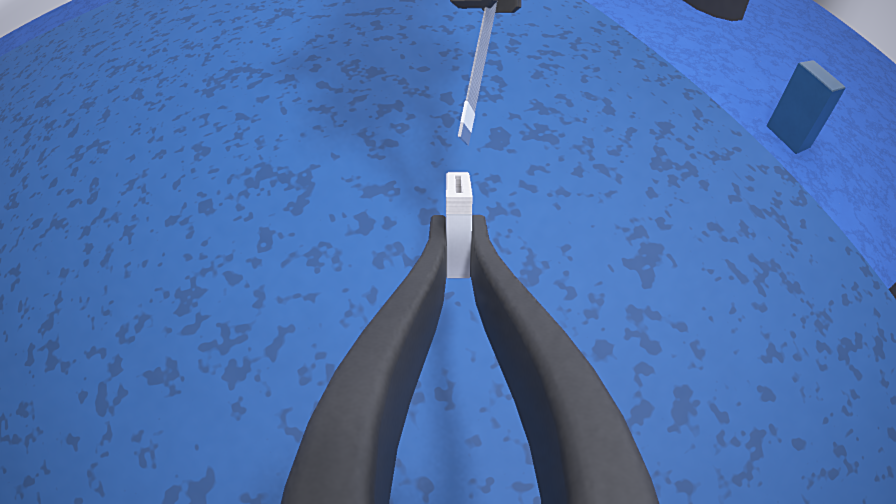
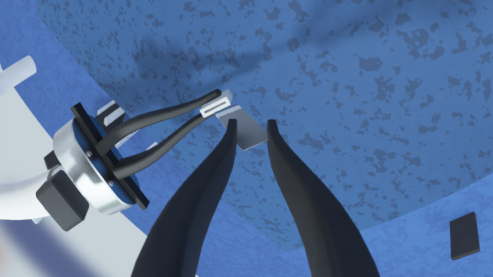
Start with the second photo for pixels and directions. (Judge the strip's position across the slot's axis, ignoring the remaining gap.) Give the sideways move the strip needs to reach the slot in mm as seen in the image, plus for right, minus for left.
-7.3 mm

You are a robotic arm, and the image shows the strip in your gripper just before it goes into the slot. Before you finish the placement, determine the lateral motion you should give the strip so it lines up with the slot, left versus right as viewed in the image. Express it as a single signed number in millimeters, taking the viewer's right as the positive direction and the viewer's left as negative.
-7.3 mm

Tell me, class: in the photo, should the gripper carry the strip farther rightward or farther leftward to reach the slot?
It should carry it farther leftward.

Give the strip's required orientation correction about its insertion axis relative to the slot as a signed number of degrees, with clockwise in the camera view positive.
-11.6°

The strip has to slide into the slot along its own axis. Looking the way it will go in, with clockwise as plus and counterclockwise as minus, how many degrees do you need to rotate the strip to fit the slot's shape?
-11.6°

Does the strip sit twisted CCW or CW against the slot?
It sits twisted 11.6° CW.

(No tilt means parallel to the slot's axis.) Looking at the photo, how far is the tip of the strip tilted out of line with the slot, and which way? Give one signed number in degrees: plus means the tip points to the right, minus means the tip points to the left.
-20.8°

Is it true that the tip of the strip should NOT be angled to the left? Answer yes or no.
yes

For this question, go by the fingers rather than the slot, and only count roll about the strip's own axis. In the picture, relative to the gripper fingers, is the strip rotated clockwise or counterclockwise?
It's rotated counterclockwise.

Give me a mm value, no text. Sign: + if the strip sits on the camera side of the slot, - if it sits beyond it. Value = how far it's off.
5.4

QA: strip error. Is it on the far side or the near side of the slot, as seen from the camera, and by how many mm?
Near side, 5.4 mm

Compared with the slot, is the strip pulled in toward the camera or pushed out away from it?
Pulled in
